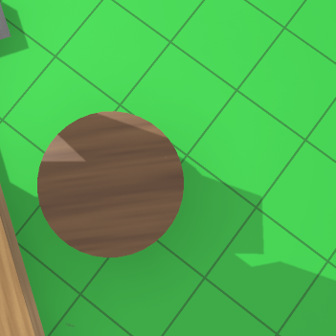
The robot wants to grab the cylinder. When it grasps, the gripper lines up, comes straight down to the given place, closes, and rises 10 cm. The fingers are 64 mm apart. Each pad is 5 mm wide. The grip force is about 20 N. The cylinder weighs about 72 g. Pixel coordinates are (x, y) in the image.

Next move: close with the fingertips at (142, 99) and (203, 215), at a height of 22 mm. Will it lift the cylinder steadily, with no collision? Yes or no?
No
